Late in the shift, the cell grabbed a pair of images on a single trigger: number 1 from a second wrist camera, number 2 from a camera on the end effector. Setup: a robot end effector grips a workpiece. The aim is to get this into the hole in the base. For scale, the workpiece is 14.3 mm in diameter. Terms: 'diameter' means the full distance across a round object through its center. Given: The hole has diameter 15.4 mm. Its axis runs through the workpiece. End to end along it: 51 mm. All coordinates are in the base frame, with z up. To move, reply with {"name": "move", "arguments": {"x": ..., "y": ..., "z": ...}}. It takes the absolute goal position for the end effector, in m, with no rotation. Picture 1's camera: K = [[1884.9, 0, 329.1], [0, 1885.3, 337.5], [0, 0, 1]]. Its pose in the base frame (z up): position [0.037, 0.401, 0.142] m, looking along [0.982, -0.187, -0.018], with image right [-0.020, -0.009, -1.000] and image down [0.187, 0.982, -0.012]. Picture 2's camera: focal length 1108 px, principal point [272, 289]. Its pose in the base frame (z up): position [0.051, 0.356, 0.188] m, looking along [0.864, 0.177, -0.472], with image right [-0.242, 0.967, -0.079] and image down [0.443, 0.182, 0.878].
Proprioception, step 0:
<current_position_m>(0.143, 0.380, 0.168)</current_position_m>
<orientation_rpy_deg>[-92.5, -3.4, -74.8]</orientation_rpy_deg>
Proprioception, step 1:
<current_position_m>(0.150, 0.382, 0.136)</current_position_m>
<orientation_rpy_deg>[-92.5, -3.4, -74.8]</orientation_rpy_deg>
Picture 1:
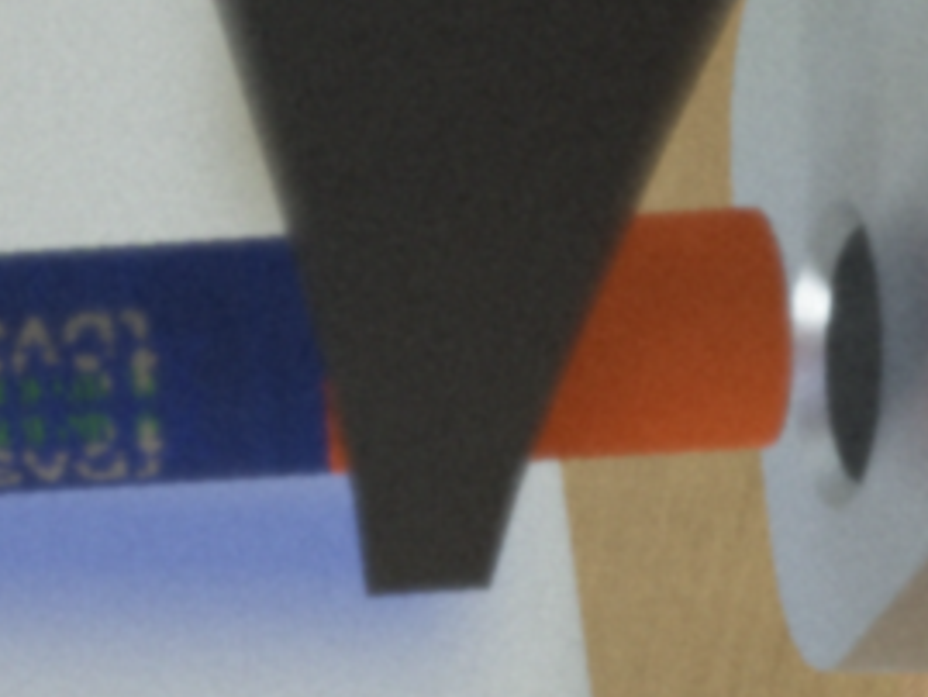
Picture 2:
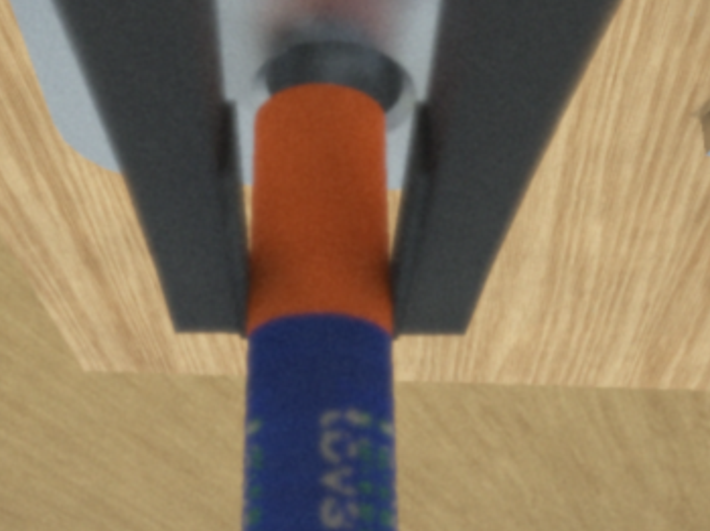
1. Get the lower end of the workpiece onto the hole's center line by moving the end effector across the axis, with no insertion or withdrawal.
{"name": "move", "arguments": {"x": 0.151, "y": 0.384, "z": 0.136}}
